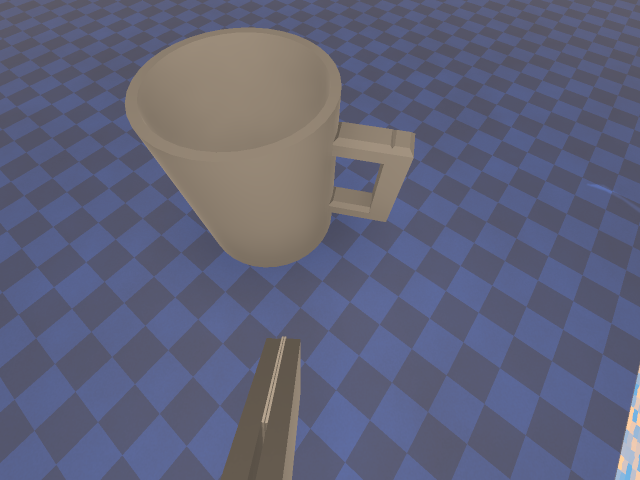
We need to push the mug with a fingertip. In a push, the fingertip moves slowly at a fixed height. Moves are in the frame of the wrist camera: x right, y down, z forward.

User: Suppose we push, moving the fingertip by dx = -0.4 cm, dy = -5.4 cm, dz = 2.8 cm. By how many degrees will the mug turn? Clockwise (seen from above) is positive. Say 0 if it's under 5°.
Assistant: 0

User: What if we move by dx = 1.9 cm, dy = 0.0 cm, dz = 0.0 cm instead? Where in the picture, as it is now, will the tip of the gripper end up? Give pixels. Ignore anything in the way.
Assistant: (337, 362)

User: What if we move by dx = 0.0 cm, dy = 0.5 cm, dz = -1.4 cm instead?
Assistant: (278, 398)

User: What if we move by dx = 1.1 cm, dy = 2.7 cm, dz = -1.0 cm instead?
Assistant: (314, 461)
